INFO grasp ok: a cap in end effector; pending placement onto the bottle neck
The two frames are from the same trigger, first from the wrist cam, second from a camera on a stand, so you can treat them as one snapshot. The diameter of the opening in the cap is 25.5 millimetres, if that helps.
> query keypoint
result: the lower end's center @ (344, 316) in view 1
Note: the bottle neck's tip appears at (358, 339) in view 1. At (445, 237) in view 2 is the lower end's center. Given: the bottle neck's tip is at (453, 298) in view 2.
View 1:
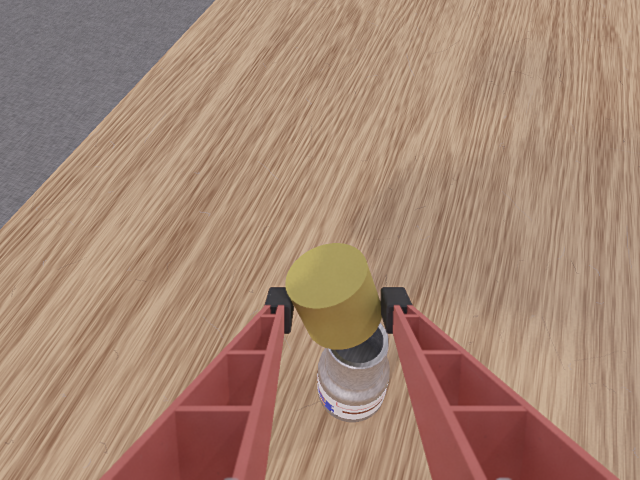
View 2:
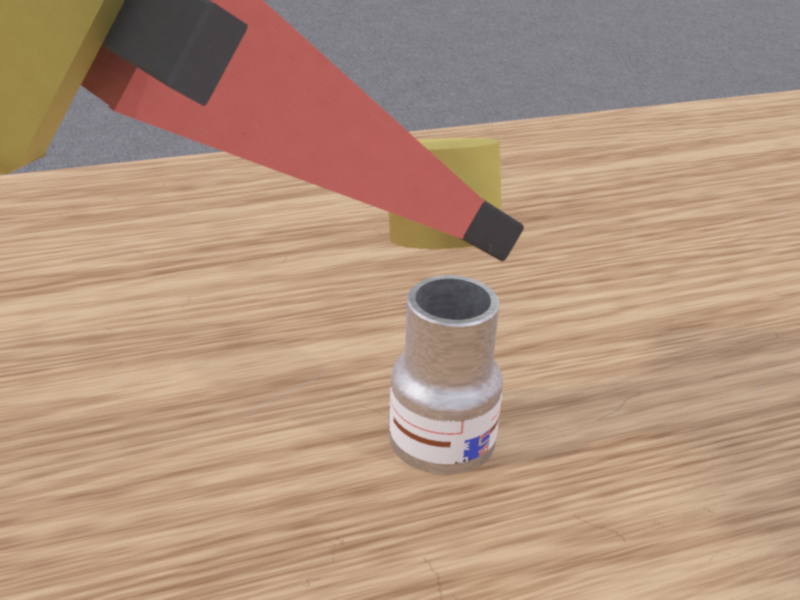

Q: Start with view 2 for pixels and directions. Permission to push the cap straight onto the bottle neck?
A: No. Tilt the cap's upper end 6 degrees to the right and 18 degrees toward the viewer, pivoting on its lower end. Shift the cap 3 mm to the right and 5 mm toward the viewer. Then push it straight on.
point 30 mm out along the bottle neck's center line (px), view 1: (363, 296)
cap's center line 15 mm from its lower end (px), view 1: (332, 290)
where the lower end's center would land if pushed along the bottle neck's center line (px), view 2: (442, 286)
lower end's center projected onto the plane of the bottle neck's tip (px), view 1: (342, 335)

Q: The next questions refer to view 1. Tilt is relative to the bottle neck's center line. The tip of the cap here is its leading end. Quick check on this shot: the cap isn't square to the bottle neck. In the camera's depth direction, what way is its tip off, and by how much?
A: Toward the camera, 5°

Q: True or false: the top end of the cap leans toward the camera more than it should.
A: False
